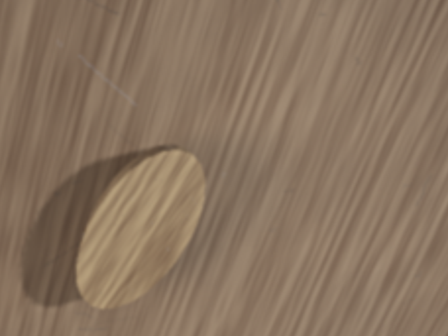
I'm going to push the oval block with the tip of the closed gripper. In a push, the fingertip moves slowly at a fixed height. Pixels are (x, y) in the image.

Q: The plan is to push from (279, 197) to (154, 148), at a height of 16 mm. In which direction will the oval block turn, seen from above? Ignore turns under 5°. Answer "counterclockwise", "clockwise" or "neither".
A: counterclockwise
